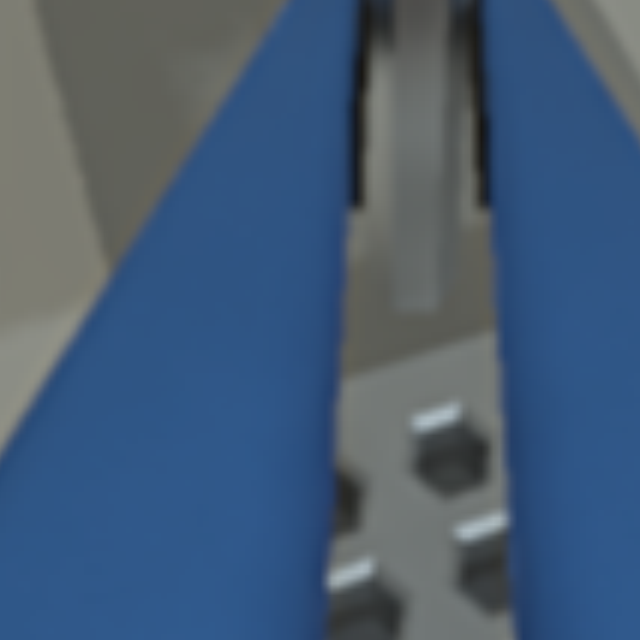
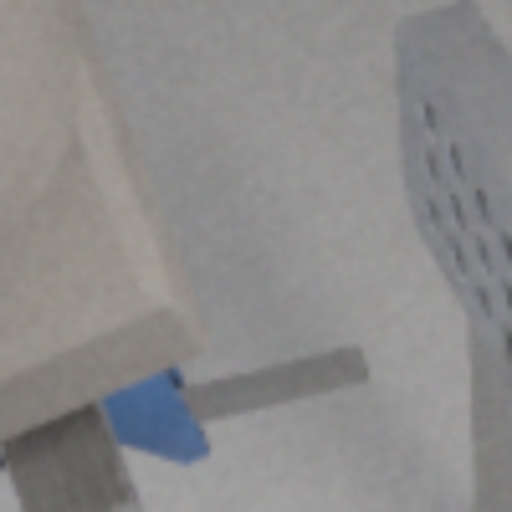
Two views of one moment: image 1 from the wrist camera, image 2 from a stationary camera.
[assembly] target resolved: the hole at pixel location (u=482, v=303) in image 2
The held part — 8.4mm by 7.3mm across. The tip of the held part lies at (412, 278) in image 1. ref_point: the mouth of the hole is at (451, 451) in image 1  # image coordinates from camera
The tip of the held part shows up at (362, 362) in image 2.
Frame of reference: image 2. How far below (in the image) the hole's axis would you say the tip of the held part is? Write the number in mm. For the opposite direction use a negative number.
5
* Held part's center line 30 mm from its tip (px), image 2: (216, 399)

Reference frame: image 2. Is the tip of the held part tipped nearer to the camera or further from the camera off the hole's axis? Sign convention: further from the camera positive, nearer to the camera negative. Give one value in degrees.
2

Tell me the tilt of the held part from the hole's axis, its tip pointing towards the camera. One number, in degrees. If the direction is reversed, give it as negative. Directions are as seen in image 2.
-2
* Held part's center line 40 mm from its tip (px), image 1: (419, 12)
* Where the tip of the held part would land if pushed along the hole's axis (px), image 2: (488, 326)

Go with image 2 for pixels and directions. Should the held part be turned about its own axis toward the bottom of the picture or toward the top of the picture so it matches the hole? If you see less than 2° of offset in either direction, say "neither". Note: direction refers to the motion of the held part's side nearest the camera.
Up

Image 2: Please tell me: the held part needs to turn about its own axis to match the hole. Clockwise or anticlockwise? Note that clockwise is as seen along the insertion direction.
Anticlockwise
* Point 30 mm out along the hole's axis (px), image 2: (340, 343)
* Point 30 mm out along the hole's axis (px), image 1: (456, 283)
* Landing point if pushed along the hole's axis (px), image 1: (412, 427)
